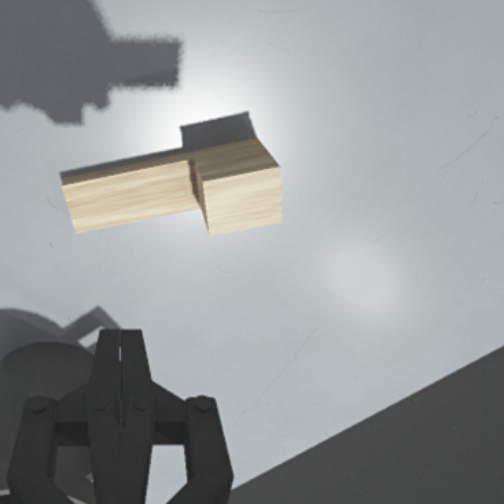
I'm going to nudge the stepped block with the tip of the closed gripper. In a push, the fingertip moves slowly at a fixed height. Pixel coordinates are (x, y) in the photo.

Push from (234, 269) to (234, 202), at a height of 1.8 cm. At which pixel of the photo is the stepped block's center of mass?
(196, 188)

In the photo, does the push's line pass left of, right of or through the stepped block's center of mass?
Right of it

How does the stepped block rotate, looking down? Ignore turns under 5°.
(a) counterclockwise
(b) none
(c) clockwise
a
